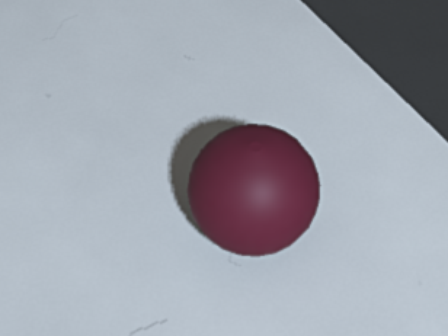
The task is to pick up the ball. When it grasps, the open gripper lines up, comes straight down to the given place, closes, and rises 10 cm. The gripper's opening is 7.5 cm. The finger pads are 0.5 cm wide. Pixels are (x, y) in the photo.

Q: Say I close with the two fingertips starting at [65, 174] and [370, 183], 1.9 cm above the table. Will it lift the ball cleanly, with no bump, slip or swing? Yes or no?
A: Yes
